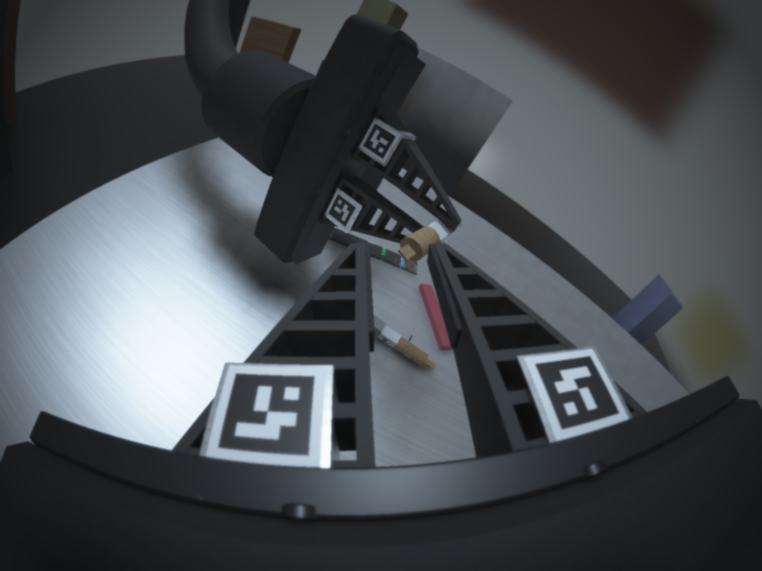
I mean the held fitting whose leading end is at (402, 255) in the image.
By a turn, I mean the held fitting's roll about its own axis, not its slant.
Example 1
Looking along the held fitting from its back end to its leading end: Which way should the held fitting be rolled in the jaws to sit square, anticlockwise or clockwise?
clockwise
